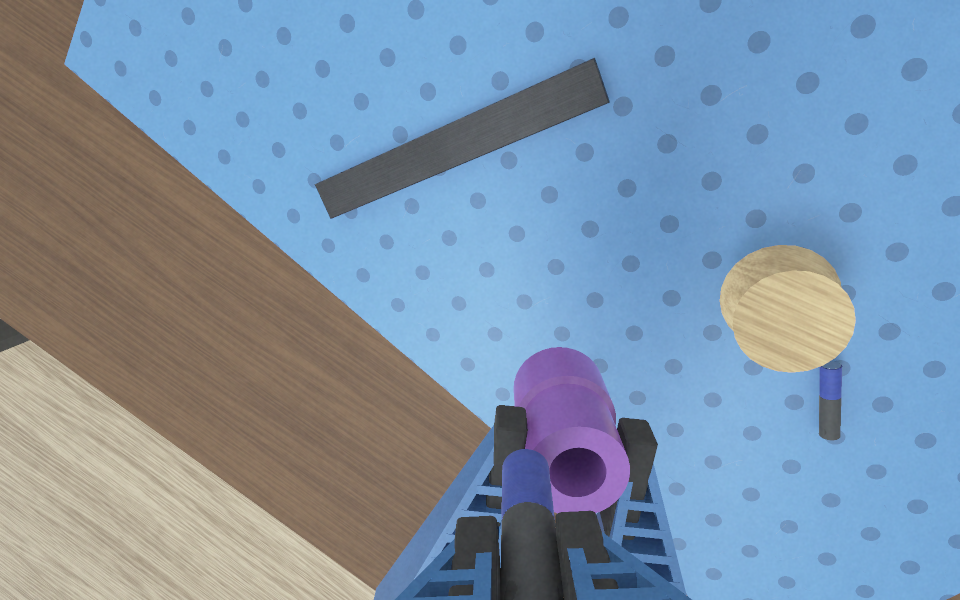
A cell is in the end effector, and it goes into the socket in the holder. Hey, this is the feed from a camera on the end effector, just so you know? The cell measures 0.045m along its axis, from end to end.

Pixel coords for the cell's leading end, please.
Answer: (525, 468)

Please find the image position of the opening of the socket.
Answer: (577, 472)

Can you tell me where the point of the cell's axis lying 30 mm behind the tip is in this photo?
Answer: (530, 568)

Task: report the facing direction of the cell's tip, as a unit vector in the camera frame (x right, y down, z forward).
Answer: [0.05, -0.31, 0.95]

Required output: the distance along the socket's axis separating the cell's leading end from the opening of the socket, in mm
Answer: 1.7 mm

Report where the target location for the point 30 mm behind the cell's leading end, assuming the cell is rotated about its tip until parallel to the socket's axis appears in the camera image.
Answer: (534, 565)

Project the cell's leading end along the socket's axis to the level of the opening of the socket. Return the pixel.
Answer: (525, 464)

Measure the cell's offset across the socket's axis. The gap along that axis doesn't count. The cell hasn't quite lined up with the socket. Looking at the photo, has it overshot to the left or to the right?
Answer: It has overshot to the left.

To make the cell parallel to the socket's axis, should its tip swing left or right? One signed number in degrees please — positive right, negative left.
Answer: -1

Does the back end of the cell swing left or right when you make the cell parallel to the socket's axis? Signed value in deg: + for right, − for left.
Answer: 1

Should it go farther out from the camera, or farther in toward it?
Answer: Farther out from the camera, 4.1 mm.

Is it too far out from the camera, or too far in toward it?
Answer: Too far in toward the camera, 4.1 mm.

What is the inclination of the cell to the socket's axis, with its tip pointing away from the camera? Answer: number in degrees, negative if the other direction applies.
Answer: -1

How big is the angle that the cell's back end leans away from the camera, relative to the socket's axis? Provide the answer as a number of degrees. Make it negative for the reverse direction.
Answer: 1
